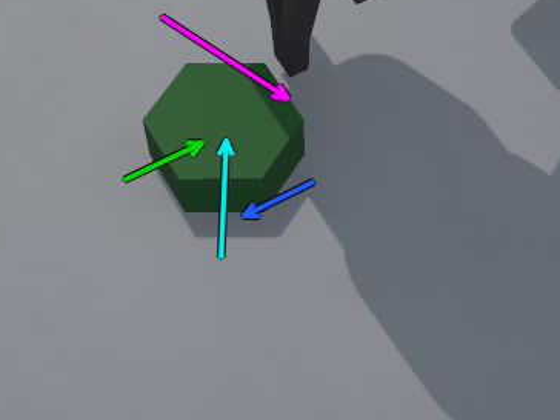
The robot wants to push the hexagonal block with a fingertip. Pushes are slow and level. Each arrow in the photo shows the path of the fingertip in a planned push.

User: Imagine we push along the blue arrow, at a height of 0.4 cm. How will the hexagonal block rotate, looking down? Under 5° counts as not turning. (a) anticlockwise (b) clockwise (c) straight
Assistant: b
